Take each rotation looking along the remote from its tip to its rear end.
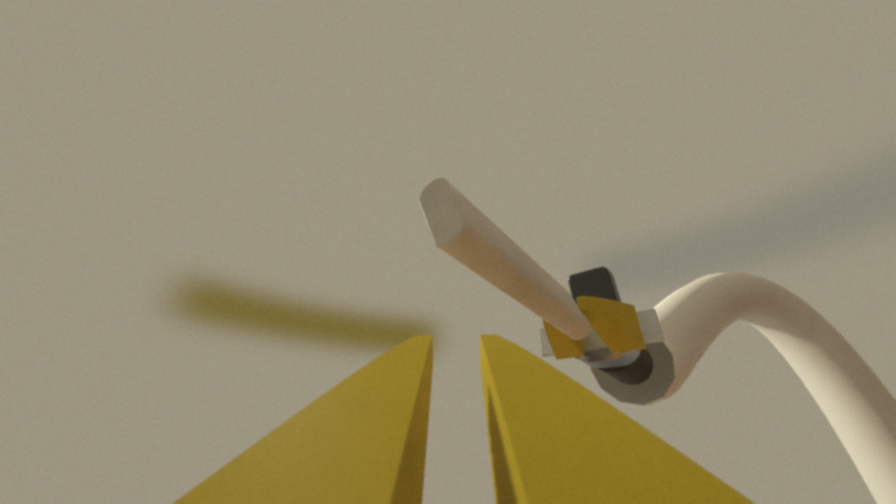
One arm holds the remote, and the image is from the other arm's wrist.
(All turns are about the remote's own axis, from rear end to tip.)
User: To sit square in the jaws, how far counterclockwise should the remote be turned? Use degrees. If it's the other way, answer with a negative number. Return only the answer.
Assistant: -23
